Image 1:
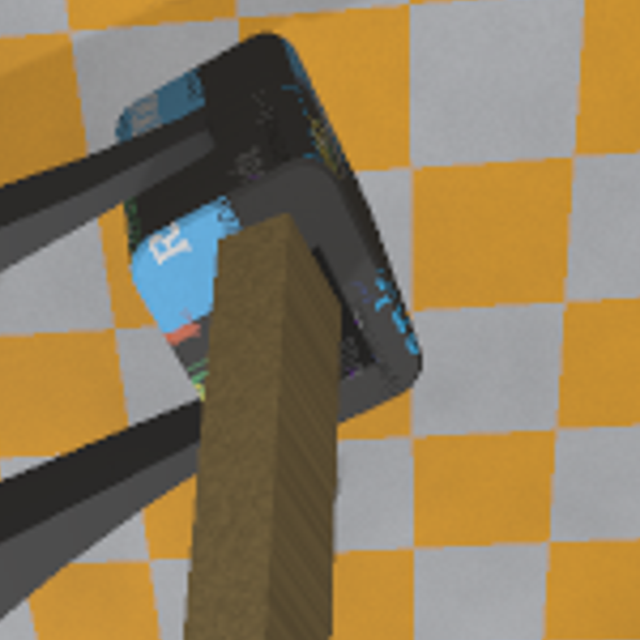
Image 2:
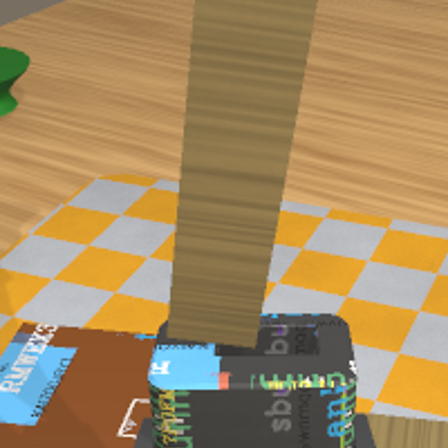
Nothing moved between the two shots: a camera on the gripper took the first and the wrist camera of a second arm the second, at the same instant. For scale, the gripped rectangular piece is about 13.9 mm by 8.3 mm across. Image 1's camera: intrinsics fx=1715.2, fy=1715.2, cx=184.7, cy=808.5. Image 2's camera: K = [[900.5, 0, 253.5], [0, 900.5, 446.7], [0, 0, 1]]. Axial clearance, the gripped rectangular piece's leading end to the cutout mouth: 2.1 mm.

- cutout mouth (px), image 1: [307, 327]
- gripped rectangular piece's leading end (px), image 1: [280, 271]
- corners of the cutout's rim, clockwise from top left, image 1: [235, 291], [319, 248], [376, 362], [296, 402]
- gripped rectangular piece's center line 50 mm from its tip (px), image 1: [259, 636]
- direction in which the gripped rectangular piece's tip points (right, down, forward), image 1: [0.07, -0.84, 0.53]
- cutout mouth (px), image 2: [266, 339]
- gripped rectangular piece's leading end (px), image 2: [212, 326]
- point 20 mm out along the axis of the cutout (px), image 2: [264, 217]
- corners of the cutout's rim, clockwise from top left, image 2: [218, 326], [315, 324], [318, 353], [216, 355]
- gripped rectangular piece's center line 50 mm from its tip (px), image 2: [254, 2]
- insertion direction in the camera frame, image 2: [0.02, 0.83, 0.55]
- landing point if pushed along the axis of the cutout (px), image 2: [213, 339]
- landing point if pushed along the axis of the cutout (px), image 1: [278, 262]
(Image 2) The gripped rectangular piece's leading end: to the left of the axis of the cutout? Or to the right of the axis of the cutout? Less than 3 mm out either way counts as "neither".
left
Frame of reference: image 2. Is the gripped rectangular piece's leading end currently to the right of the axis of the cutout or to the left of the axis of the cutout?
left
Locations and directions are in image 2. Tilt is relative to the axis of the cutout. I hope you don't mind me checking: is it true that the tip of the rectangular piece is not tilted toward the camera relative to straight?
Yes
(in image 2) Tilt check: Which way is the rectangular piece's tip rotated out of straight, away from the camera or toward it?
The tip is rotated 14° away from the camera.
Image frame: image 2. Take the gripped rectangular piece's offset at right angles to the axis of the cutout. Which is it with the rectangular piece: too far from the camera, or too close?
Too far from the camera, 0.8 mm.
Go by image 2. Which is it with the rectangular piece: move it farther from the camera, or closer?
Move it closer to the camera, 0.8 mm.
